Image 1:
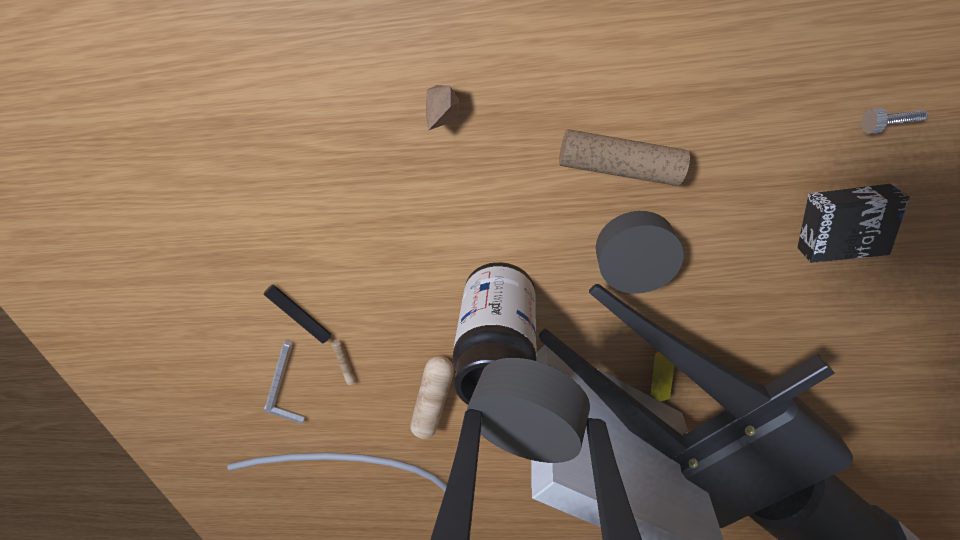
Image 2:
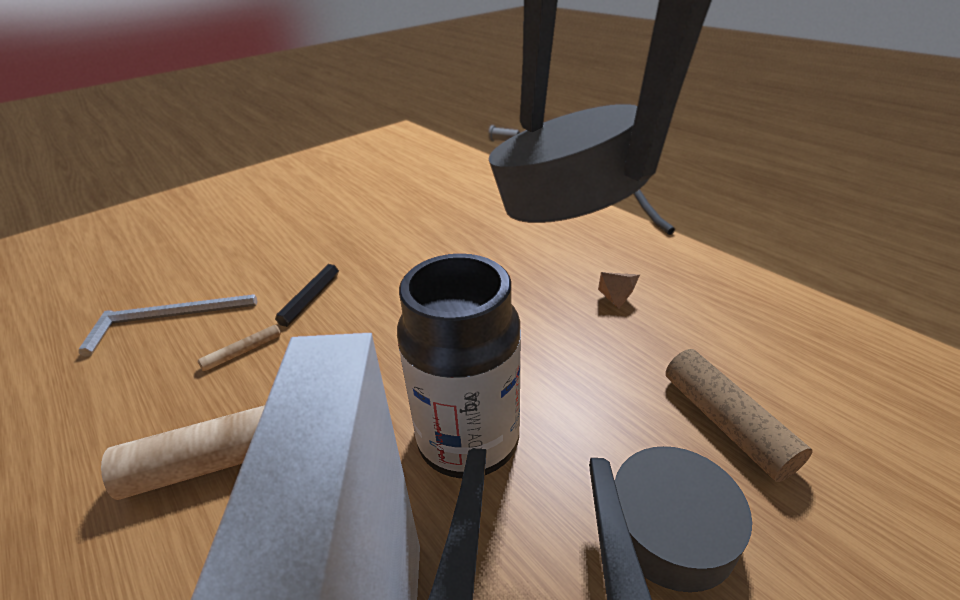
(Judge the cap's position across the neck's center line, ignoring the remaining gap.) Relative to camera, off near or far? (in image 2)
Far
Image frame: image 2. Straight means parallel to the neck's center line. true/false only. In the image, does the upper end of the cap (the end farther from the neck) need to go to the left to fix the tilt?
false
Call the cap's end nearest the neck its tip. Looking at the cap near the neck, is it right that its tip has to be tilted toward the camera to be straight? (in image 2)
No
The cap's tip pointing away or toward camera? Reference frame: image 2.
toward
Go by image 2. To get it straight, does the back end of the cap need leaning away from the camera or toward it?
Toward the camera
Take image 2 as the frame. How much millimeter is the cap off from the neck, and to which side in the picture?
32.2 mm to the right
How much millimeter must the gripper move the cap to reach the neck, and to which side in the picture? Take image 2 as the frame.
32.2 mm to the left
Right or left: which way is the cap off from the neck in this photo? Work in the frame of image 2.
It's off to the right.
